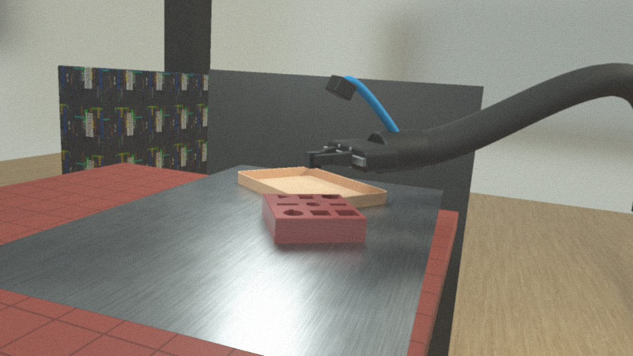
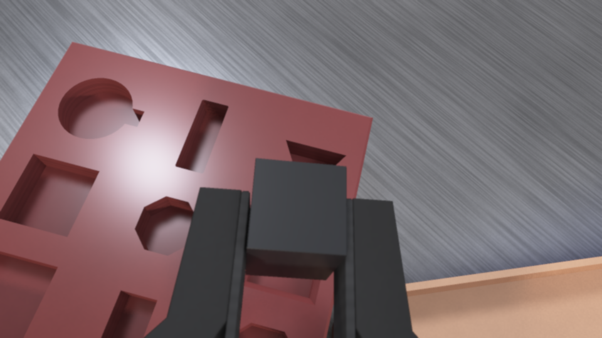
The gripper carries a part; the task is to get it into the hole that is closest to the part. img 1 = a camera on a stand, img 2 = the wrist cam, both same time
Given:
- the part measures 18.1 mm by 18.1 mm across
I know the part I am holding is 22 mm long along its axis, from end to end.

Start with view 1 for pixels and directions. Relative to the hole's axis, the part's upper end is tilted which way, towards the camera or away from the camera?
Away
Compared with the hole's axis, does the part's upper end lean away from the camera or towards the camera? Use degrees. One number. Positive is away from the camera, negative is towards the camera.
+2.0
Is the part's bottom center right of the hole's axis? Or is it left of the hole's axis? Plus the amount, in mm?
Right, 5.7 mm
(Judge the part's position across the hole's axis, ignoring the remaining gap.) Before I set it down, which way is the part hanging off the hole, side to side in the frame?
Right
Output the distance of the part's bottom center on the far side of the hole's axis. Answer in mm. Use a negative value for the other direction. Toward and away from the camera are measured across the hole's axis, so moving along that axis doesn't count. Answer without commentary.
+1.4
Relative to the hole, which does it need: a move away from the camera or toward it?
toward
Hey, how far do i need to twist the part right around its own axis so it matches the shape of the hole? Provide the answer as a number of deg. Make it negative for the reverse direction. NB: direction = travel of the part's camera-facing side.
-11.6
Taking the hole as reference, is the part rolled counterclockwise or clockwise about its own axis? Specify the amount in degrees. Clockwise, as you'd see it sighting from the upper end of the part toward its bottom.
Counterclockwise, 11.6°
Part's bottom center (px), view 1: [312, 167]
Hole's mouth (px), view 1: [306, 196]
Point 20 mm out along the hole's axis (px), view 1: [307, 183]
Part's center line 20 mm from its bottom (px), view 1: [312, 153]
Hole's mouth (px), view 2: [286, 257]
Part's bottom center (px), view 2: [288, 238]
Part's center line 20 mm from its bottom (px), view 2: [298, 208]
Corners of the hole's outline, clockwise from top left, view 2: [264, 219], [324, 235], [310, 297], [246, 280]
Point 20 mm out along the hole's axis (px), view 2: [289, 240]
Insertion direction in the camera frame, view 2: [-0.07, 0.41, 0.91]
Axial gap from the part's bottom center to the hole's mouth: 42.7 mm
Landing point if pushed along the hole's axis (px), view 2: [282, 274]
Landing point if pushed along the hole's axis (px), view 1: [310, 196]
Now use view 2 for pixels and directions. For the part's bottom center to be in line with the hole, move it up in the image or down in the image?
Up
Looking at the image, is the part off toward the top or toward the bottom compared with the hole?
It's off toward the bottom of the image.
